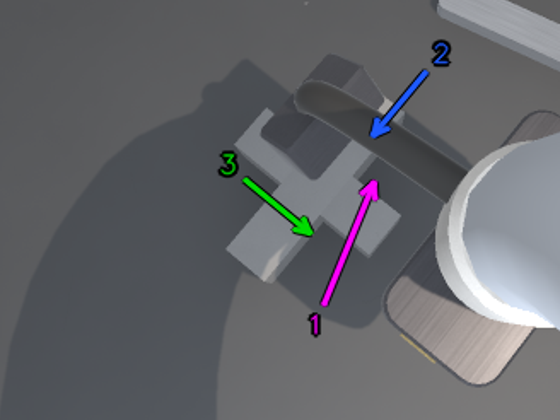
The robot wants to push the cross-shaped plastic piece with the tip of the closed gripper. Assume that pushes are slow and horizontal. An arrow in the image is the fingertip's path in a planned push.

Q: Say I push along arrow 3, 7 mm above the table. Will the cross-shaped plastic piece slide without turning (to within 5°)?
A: No
